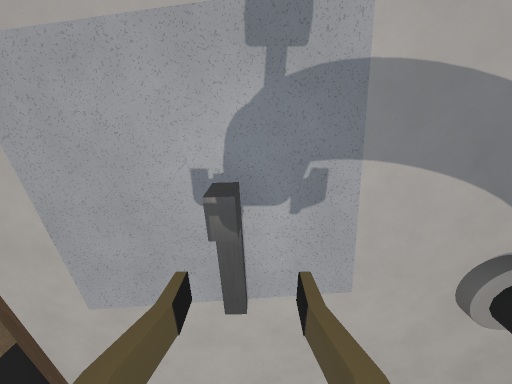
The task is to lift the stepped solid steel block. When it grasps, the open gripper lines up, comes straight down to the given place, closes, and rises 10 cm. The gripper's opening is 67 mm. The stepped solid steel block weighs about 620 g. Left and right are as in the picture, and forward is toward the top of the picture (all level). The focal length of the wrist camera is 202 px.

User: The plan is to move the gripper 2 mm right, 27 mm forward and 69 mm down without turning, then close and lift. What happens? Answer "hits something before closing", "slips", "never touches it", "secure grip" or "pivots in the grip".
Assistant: hits something before closing

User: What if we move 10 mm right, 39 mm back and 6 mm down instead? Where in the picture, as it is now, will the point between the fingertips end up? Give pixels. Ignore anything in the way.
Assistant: (258, 321)

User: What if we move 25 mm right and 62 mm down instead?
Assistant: (275, 233)
